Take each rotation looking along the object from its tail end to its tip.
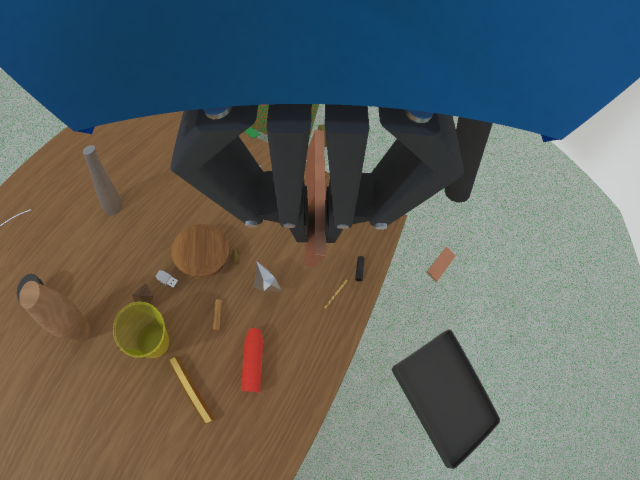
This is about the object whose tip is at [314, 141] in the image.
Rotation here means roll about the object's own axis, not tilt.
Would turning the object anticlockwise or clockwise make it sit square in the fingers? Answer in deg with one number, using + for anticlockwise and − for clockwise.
13.3
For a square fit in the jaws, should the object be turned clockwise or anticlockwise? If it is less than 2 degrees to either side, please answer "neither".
anticlockwise
